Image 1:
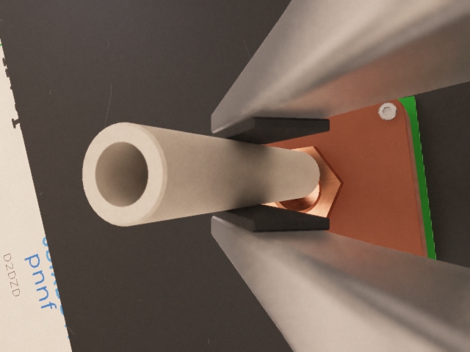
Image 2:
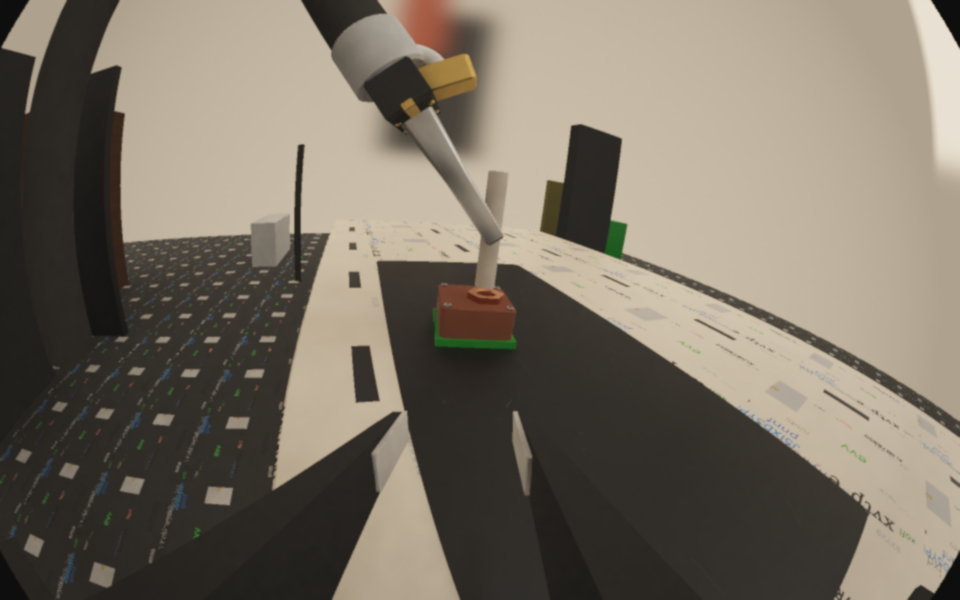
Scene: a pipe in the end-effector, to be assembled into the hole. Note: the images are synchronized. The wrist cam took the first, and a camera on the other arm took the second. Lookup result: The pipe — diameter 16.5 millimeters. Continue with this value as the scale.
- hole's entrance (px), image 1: (295, 188)
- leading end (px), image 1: (296, 174)
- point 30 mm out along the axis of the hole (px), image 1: (267, 190)
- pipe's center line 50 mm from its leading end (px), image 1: (238, 174)
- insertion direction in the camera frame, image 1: [0.41, 0.00, 0.91]
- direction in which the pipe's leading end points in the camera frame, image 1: [0.41, 0.00, 0.91]
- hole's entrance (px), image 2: (486, 292)
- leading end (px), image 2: (484, 285)
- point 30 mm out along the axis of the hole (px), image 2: (490, 259)
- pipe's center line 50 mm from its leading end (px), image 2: (491, 227)
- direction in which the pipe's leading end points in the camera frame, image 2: [-0.11, 0.94, 0.32]
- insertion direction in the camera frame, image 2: [-0.11, 0.94, 0.32]
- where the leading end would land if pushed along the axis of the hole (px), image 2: (483, 294)
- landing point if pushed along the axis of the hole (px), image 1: (302, 174)
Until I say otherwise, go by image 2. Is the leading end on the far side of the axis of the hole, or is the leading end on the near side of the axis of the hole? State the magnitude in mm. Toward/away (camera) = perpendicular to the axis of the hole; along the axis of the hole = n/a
near side, 5.1 mm
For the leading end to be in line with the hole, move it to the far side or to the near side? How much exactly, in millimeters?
far side, 5.1 mm
